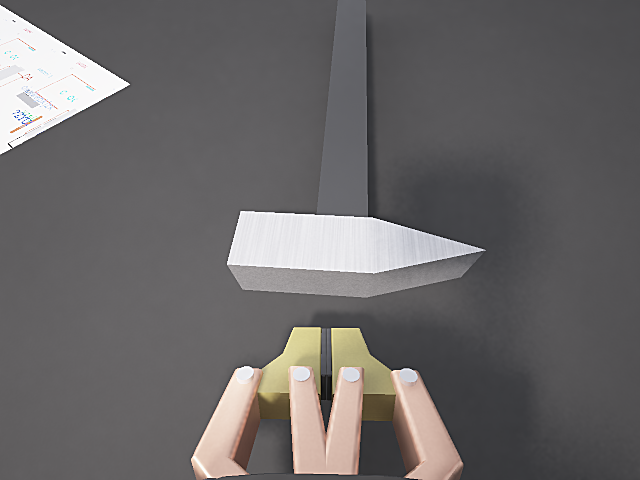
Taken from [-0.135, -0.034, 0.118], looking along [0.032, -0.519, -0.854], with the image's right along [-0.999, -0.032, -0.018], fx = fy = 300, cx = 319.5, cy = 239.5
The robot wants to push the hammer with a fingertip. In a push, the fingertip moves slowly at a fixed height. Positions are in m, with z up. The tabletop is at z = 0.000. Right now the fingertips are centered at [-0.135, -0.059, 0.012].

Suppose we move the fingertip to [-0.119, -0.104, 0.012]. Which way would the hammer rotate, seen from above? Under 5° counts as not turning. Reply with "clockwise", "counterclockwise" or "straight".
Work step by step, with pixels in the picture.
The push goes from [326, 339] to [290, 228].
In the picture, it goes mostly up.
The center of mass is at [334, 225].
The push's line passes left of the center of mass.
Pushing up, left of the center of mass, turns it clockwise.
Answer: clockwise
